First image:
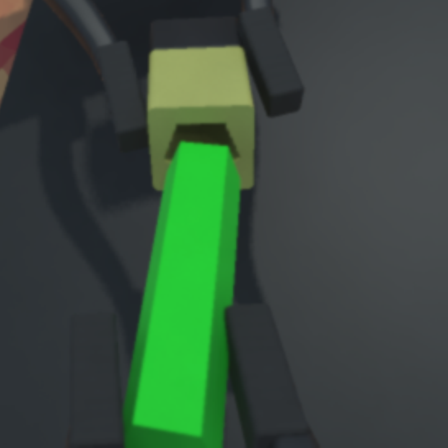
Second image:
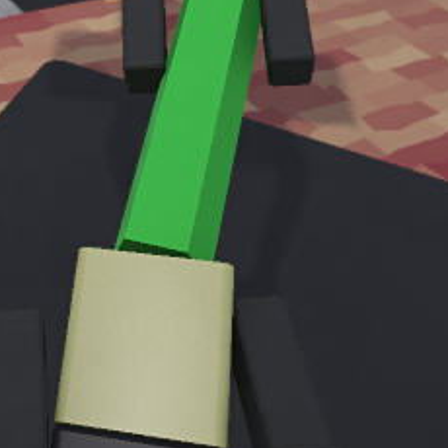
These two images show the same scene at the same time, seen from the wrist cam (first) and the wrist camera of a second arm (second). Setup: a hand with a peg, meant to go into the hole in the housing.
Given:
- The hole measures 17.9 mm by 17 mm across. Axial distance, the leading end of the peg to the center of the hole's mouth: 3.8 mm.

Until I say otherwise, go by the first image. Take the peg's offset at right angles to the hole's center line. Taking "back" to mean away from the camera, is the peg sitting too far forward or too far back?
too far back

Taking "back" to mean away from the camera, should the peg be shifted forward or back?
forward

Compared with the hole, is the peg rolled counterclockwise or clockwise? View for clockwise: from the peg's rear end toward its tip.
clockwise

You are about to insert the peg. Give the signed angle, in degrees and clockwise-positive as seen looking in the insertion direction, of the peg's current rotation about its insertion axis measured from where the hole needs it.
+3°

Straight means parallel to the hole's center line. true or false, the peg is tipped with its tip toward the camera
true

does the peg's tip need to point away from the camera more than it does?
yes
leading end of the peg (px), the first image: (203, 167)
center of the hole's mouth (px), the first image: (201, 149)
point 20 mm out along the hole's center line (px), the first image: (205, 208)
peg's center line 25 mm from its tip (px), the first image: (192, 251)
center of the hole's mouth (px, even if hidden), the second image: (157, 282)
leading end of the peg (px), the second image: (158, 264)
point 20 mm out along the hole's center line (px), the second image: (166, 173)
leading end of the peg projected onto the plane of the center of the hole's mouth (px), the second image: (156, 286)
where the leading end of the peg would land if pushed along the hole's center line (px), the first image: (202, 156)

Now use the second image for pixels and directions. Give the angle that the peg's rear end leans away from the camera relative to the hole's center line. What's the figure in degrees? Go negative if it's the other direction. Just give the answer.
3

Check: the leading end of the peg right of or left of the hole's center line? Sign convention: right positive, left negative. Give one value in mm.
-0.1
